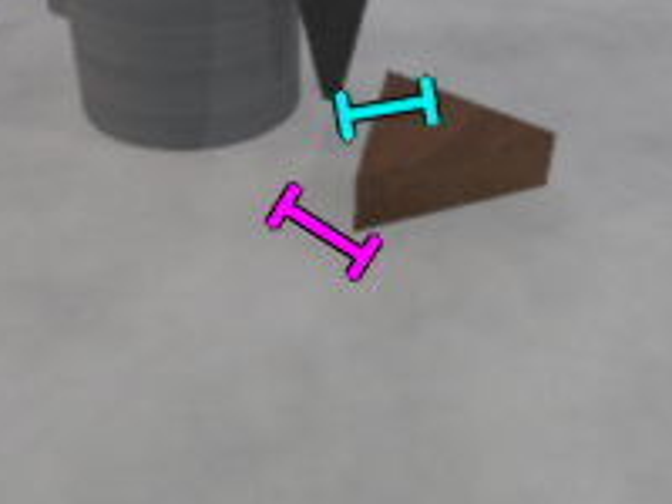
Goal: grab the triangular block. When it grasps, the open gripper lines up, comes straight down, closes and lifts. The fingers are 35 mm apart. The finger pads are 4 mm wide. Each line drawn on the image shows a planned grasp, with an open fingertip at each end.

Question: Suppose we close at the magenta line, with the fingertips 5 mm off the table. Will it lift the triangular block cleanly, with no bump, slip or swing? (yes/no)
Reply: no
